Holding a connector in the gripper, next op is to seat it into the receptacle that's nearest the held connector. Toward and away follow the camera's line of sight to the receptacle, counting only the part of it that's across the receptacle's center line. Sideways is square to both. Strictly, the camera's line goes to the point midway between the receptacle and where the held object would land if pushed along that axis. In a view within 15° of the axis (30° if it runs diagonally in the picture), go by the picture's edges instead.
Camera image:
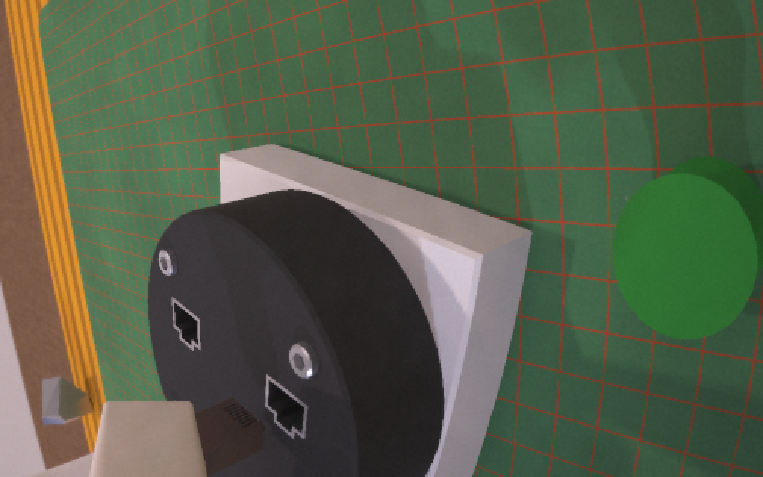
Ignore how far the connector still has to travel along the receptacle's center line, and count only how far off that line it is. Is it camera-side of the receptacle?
No.
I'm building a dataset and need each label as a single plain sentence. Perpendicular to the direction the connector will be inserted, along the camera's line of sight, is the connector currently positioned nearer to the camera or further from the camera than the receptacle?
It is positioned further from the camera.
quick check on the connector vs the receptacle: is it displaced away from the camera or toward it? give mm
away from the camera, 7 mm
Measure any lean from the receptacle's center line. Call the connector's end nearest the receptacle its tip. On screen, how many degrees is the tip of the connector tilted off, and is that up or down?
3°, up
